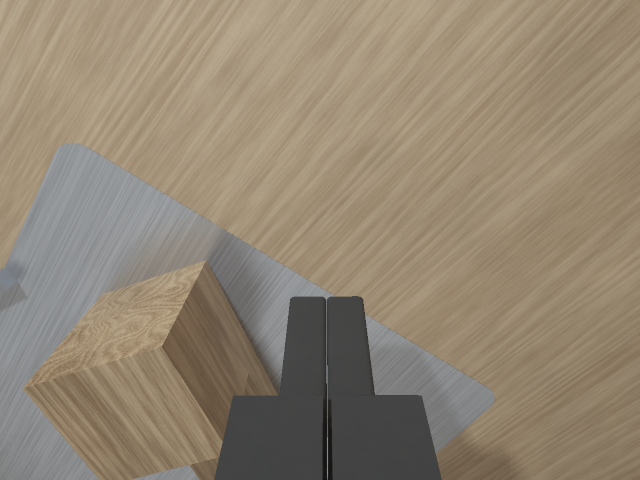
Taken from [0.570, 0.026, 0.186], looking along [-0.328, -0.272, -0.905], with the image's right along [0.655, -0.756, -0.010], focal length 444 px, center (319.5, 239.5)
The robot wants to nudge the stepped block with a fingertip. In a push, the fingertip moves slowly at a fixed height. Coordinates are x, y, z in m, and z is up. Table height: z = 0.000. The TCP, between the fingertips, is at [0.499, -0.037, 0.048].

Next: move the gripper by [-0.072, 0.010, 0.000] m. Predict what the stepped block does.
It slides along with almost no turn.

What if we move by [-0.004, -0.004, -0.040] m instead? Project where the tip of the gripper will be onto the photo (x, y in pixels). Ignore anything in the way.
[326, 272]

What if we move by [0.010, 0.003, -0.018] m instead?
[337, 265]

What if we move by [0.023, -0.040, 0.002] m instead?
[449, 335]

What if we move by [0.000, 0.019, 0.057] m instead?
[270, 402]

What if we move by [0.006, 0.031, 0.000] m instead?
[271, 251]
